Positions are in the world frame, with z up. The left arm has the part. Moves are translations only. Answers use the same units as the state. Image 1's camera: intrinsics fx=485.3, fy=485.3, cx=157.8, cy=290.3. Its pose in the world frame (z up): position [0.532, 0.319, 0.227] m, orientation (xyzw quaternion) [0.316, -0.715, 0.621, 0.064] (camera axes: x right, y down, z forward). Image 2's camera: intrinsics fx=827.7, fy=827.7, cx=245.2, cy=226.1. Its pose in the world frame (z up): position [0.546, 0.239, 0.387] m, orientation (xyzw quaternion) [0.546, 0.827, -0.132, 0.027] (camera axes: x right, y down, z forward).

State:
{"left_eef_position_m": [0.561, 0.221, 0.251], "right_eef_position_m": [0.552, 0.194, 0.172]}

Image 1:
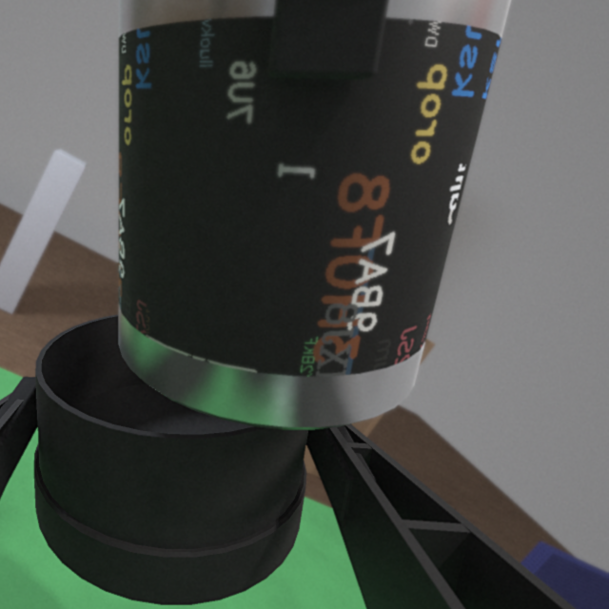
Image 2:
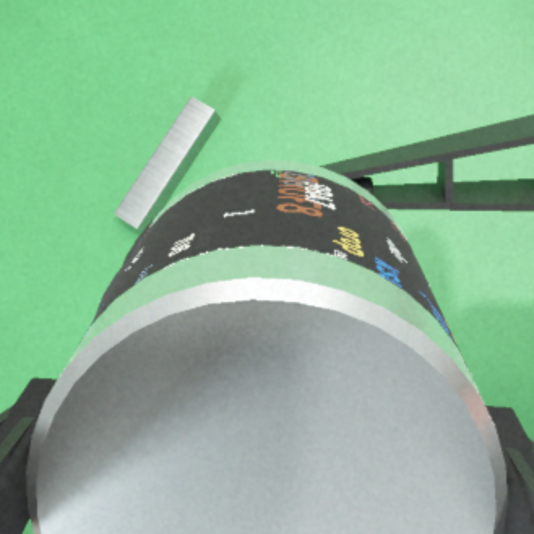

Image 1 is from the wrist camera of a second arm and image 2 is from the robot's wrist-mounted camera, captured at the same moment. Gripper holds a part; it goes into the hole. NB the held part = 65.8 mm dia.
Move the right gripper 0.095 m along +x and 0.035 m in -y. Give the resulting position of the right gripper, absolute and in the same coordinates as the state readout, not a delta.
[0.647, 0.159, 0.172]
